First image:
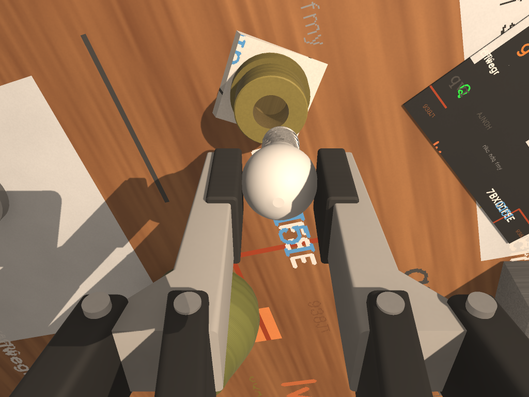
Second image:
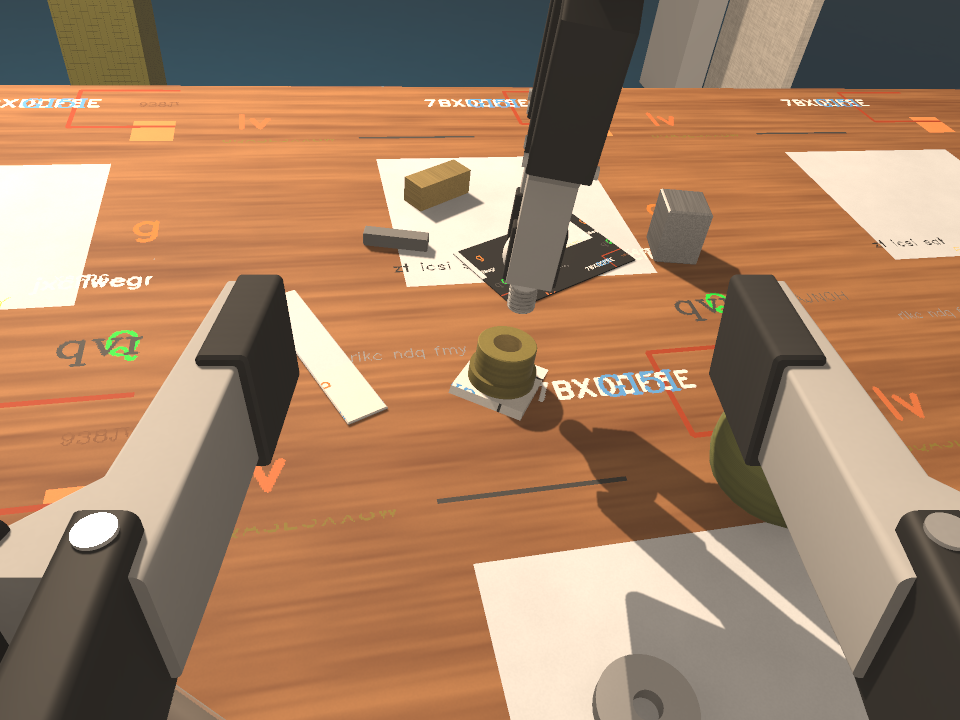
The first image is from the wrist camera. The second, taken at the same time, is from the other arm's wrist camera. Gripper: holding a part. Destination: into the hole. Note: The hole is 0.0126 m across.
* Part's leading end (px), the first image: (280, 142)
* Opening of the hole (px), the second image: (507, 343)
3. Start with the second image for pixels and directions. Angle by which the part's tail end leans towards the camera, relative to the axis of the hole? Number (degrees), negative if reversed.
3
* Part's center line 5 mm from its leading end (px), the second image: (522, 296)
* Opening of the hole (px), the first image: (270, 112)
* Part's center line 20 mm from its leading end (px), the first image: (279, 172)
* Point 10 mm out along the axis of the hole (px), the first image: (271, 124)
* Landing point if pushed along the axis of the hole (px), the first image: (278, 118)
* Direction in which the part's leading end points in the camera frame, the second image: [-0.09, 0.75, 0.65]
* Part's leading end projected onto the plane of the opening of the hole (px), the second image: (513, 340)
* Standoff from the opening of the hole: 17.9 mm
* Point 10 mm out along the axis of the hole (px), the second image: (511, 324)
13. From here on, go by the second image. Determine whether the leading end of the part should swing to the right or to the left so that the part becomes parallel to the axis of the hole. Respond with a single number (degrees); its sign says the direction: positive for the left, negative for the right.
2
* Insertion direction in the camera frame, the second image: [-0.14, 0.78, 0.61]
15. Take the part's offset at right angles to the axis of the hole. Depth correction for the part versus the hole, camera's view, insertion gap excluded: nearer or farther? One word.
nearer
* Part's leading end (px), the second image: (520, 306)
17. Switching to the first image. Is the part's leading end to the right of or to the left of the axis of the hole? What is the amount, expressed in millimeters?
2.7 mm right
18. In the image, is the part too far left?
No
